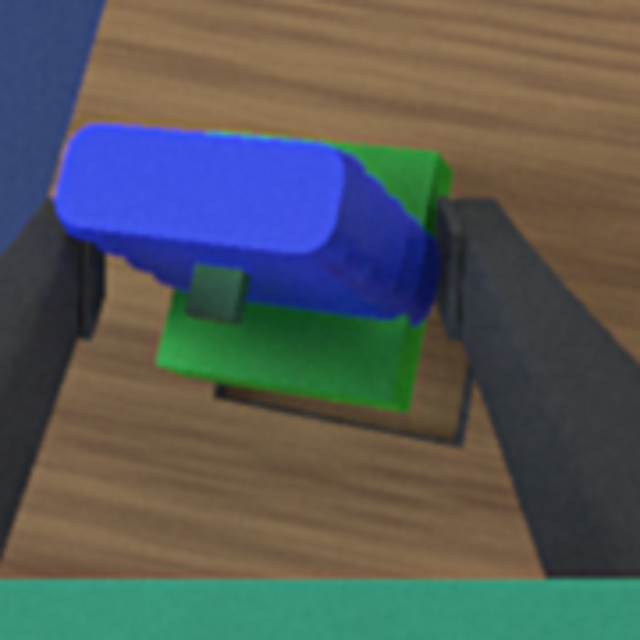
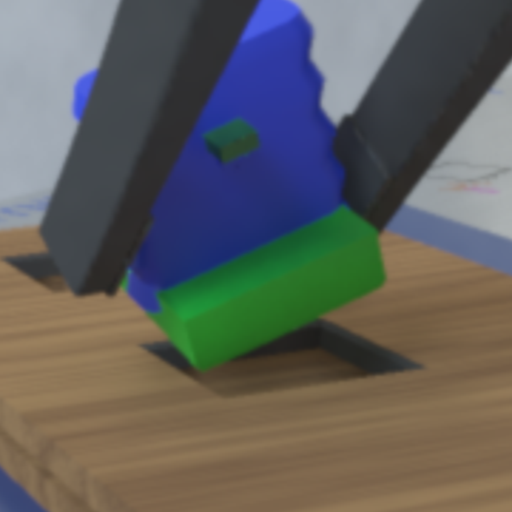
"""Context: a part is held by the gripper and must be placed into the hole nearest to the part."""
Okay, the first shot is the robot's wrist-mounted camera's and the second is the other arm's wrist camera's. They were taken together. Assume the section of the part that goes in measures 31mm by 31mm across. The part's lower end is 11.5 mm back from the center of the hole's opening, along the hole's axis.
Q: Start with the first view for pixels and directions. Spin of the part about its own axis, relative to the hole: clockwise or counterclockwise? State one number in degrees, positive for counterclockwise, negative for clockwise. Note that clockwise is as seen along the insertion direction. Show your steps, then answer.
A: Across its bottom, its midline runs from (297, 390) to (341, 170)
Matched to the hole, that would run from (300, 391) to (338, 169)
So it's rolled about 2° clockwise
=> -2
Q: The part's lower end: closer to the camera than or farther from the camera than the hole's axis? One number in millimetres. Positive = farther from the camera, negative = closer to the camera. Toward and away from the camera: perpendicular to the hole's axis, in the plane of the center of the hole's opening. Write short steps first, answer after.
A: The first view: bottom at (319, 278), hole at (360, 306)
The second view: bottom at (249, 290), hole at (277, 355)
Let g be the gap along the axis, d the offset away from the first view's camera, and s the offset to the right in the first view
s ≈ -5.7 mm
In the first view it looks 2.7 mm out along the axis: 0.36 g + 0.93 d + 0.04 s = 2.7
In the second view it looks 10.0 mm out along the axis: 0.96 g + 0.24 d + 0.14 s = 10.0
Solving: g = 11.6 mm, d = -1.3 mm
=> -1.3
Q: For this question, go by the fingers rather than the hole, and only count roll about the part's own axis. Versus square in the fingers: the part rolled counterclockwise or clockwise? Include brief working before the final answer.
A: Across its bottom, its midline runs from (297, 390) to (341, 170)
Square in the fingers, that would run from (321, 391) to (318, 170)
So it's rolled about 12° clockwise
=> Clockwise
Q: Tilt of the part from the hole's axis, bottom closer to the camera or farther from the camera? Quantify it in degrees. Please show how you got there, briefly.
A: Bottom at (319, 278)
30 mm back along its center line: (232, 213)
If it were straight, that would be at (328, 178)
The difference has a component of 38.8 px closer to the camera
At about 8.25 px/mm, that's 38.8 / 8.25 = 4.7 mm
Its rear end leans asin(4.7 / 30) = 9° that way, so its bottom points farther from the camera
=> 9 degrees farther
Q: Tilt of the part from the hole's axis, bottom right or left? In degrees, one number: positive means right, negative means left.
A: 20
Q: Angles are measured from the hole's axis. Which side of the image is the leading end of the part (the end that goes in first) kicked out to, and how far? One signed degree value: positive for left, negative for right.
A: -20°
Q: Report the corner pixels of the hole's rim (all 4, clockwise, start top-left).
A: (269, 181), (492, 223), (457, 440), (221, 393)
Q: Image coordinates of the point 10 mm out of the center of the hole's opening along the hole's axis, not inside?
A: (364, 279)
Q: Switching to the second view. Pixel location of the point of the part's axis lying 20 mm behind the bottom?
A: (219, 175)
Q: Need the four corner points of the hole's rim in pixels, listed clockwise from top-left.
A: (144, 345), (320, 320), (419, 367), (227, 396)
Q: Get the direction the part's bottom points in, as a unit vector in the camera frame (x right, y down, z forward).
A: [0.30, 0.74, 0.60]
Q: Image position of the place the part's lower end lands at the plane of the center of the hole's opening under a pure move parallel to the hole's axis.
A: (249, 363)
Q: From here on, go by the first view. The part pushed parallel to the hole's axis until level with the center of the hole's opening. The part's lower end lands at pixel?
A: (317, 309)
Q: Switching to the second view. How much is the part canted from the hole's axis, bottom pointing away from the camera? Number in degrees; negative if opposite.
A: 18
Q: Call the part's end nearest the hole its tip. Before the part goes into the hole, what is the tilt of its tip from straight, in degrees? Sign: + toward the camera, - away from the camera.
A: -18°
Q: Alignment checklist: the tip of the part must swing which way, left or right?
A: left
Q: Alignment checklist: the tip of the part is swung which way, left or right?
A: right
